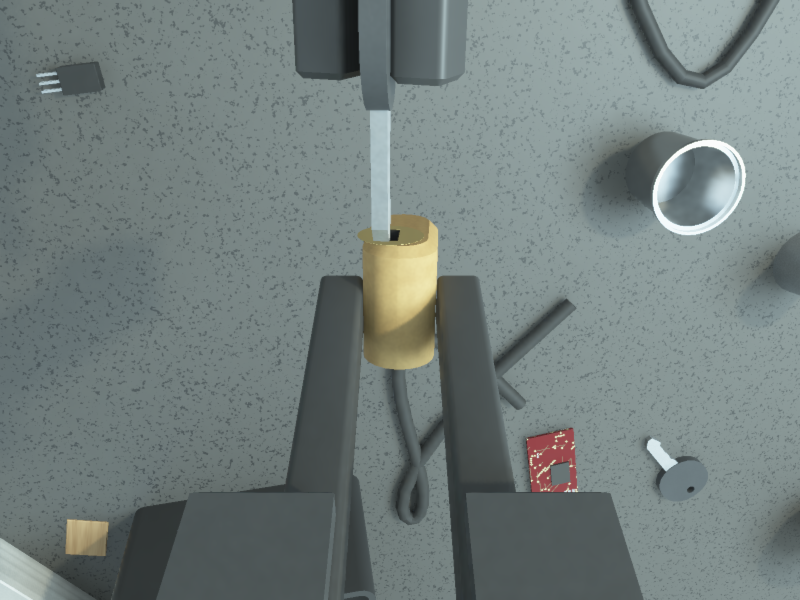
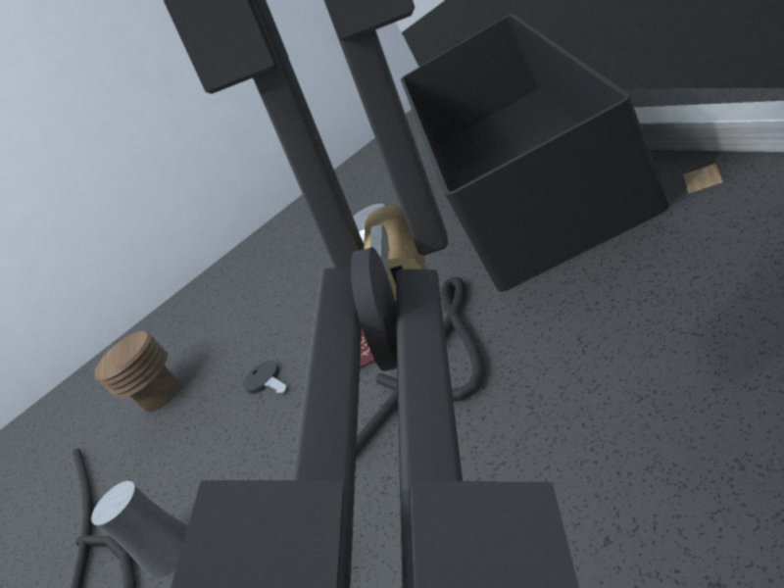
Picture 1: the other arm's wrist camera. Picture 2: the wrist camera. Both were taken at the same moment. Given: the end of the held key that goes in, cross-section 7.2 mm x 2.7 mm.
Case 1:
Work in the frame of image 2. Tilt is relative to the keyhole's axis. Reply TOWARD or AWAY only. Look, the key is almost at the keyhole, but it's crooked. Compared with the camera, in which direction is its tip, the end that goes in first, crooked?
AWAY
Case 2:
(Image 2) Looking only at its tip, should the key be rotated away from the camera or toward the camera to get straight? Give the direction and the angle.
Toward the camera, 5°
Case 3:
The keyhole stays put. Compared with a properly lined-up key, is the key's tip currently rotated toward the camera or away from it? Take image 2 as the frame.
The tip is rotated 5° away from the camera.
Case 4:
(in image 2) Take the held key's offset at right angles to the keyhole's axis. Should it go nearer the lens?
No
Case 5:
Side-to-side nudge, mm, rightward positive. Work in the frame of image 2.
4 mm
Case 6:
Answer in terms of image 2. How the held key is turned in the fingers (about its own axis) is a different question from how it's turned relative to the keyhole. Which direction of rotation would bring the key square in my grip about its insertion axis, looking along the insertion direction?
Clockwise
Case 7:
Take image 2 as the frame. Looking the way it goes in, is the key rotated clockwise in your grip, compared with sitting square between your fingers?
No
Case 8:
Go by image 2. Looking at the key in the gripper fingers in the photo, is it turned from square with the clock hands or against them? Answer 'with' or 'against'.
against
